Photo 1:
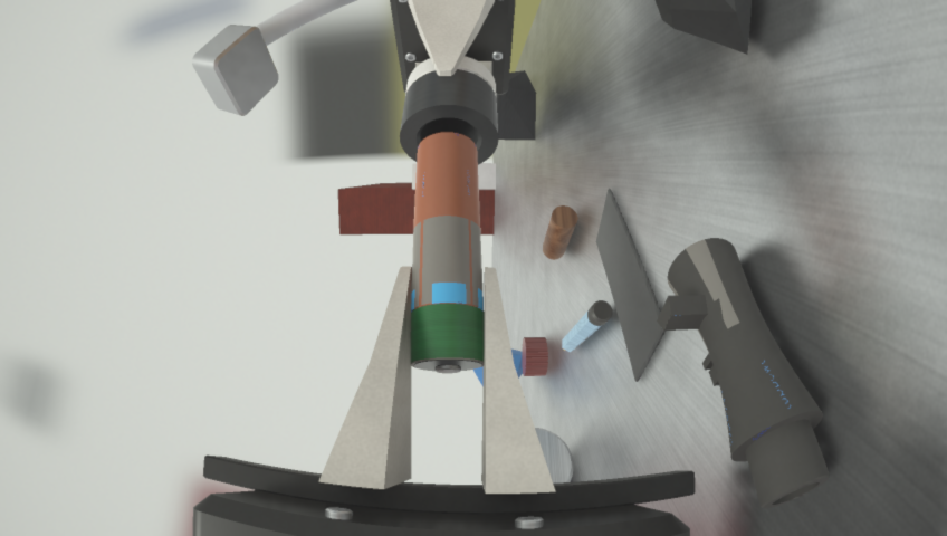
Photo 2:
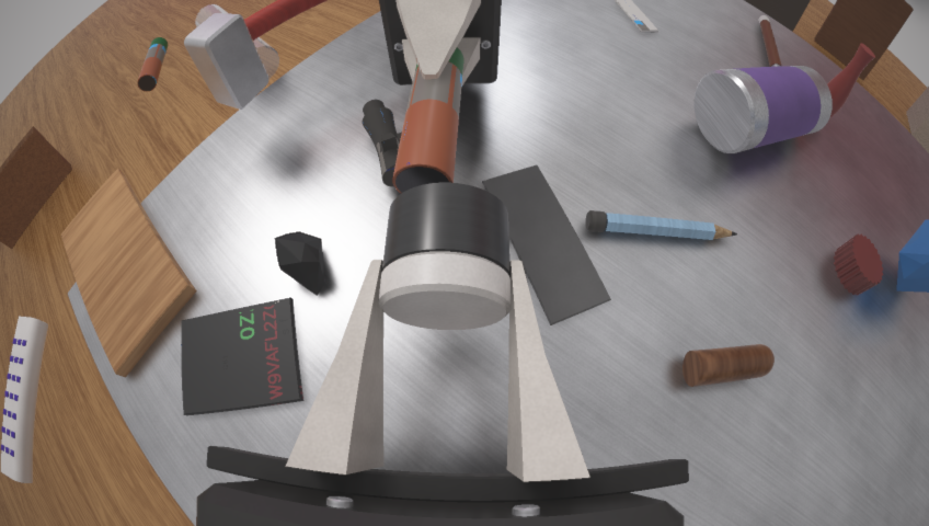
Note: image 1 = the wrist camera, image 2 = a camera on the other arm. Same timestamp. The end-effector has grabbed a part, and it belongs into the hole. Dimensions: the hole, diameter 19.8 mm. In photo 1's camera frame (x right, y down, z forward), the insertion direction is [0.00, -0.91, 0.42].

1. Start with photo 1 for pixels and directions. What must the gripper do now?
Move the part 8.3 mm away from the camera. Then guide it straight in.
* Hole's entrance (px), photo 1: [448, 140]
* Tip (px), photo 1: [447, 150]
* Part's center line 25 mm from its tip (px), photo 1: [447, 221]
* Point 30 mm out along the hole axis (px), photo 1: [445, 214]
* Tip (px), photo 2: [422, 184]
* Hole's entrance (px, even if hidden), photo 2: [448, 217]
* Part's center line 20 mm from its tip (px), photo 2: [429, 137]
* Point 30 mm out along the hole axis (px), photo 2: [452, 139]
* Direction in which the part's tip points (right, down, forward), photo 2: [-0.05, 0.89, -0.45]
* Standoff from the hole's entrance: 11.8 mm
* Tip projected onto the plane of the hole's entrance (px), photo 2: [419, 218]
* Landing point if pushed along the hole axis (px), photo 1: [448, 123]
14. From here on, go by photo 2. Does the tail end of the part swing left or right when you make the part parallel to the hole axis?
Left
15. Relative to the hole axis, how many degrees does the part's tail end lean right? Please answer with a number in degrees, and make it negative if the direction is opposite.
2
